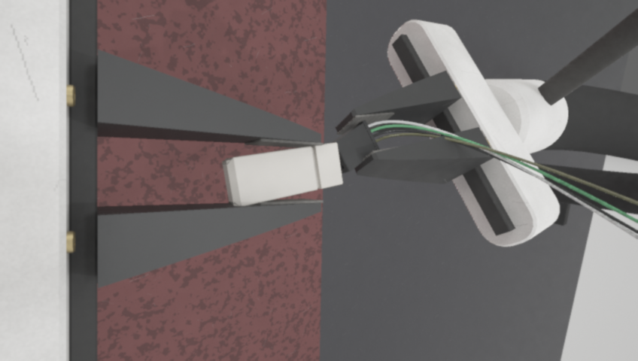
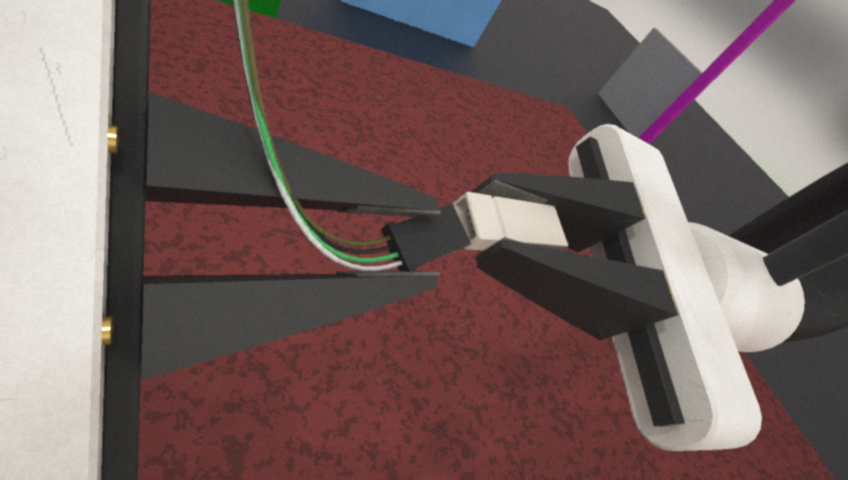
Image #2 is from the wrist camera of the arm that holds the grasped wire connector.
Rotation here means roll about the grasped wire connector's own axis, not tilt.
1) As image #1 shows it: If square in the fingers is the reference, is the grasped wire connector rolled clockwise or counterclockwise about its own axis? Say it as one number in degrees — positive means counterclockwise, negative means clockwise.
-16
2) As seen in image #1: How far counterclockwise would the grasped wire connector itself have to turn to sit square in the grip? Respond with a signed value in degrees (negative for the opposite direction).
+16
